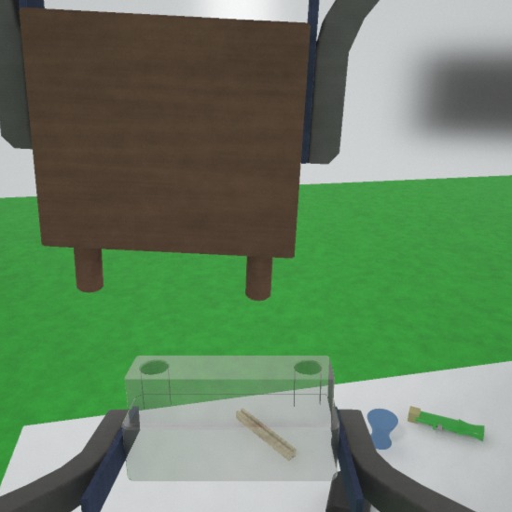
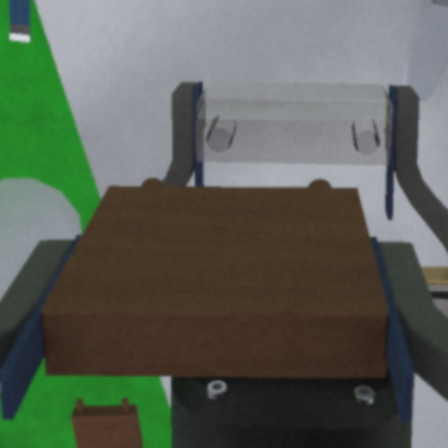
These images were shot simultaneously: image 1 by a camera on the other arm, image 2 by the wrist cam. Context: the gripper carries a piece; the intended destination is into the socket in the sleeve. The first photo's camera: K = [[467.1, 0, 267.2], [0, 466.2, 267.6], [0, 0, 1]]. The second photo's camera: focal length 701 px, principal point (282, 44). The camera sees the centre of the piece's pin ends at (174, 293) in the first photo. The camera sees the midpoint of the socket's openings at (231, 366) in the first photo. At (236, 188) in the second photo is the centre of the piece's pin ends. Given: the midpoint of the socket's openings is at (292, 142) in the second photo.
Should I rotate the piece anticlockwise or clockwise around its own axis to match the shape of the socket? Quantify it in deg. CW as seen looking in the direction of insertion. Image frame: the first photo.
0°

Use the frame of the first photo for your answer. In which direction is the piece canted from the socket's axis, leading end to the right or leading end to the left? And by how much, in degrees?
3° left

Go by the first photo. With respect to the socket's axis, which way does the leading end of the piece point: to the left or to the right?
left

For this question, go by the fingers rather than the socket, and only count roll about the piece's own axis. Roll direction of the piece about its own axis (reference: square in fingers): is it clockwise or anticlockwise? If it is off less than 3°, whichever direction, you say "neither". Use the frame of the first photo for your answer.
neither
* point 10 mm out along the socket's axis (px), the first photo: (230, 323)
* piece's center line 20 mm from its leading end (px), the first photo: (173, 189)
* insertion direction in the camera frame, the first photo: [0.00, 0.95, 0.30]
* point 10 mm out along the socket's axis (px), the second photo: (291, 160)
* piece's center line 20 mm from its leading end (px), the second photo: (229, 239)
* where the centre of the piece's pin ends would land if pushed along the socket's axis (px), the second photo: (245, 153)
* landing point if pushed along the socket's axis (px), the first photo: (179, 374)

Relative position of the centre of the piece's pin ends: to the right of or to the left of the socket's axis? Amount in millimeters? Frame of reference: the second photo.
10 mm left

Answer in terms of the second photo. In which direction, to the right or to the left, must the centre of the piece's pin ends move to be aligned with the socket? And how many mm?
10 mm right
